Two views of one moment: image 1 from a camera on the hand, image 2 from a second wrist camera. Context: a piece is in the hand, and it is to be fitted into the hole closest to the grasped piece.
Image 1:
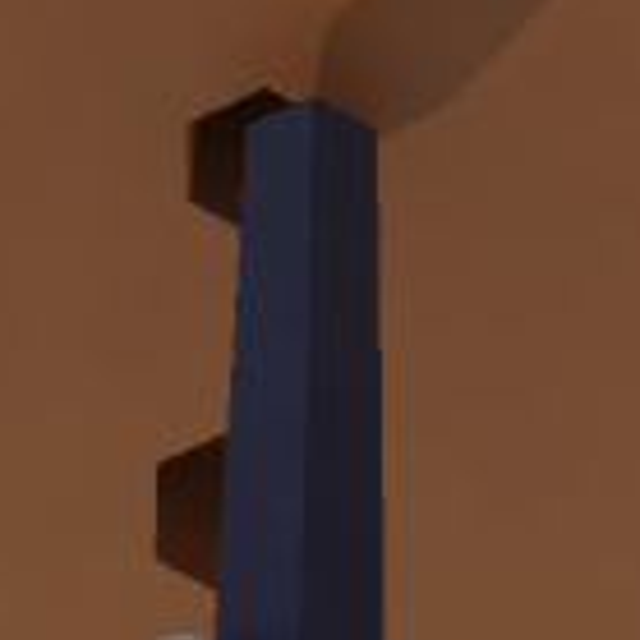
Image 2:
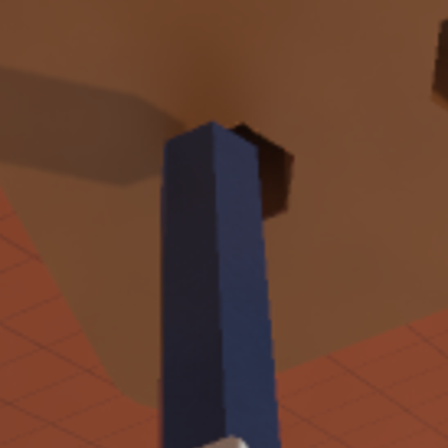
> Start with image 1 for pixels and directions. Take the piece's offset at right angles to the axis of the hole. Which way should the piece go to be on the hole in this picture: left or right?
left
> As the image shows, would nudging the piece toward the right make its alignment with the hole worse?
Yes
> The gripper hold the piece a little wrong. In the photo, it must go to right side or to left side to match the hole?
Left side
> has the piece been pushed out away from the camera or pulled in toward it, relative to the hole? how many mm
pulled in toward the camera, 1 mm
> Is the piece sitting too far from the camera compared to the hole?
No
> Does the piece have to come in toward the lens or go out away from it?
out
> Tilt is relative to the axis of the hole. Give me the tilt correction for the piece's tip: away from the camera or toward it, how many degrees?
Away from the camera, 2°
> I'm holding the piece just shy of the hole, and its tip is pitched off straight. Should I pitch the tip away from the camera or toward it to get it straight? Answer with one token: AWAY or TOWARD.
AWAY
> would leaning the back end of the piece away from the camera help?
no
